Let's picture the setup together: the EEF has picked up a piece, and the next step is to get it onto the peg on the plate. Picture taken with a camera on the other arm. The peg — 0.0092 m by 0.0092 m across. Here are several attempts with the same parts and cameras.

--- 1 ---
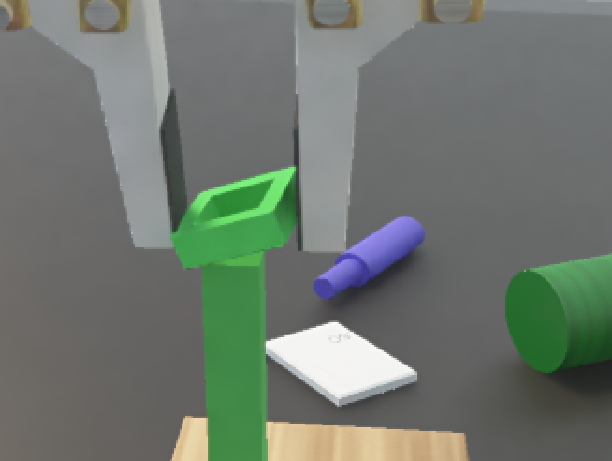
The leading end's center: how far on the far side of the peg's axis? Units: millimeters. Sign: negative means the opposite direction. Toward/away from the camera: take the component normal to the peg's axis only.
-0.3
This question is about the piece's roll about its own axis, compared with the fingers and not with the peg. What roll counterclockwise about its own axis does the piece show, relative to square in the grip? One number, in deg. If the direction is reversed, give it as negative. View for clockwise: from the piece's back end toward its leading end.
-8.4
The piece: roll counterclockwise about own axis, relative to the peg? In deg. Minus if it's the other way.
-8.7
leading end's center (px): (247, 233)
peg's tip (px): (233, 254)

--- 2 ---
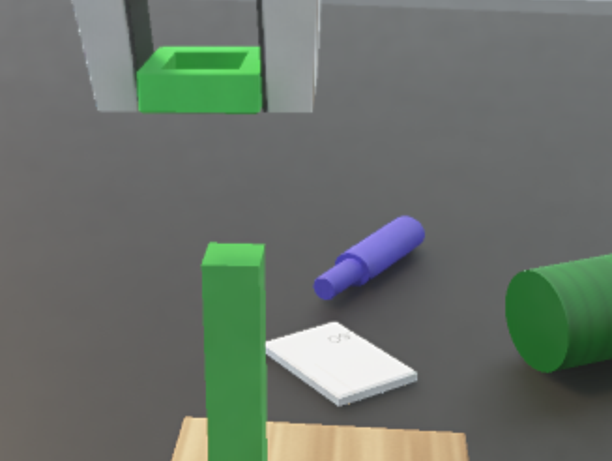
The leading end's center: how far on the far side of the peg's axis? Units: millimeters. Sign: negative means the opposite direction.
-2.7
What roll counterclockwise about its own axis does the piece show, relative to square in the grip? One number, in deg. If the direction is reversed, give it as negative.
0.0
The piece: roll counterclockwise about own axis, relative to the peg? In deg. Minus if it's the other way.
-1.0
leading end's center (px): (207, 98)
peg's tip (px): (233, 254)

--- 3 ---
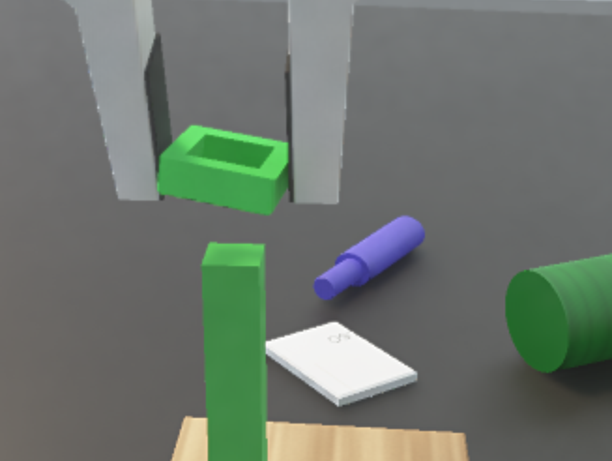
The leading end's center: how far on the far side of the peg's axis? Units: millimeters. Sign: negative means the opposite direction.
-3.3
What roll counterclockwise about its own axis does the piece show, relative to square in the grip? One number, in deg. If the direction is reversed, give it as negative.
-7.3
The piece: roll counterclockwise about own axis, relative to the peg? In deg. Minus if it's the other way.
-7.3
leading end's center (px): (226, 186)
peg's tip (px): (233, 254)
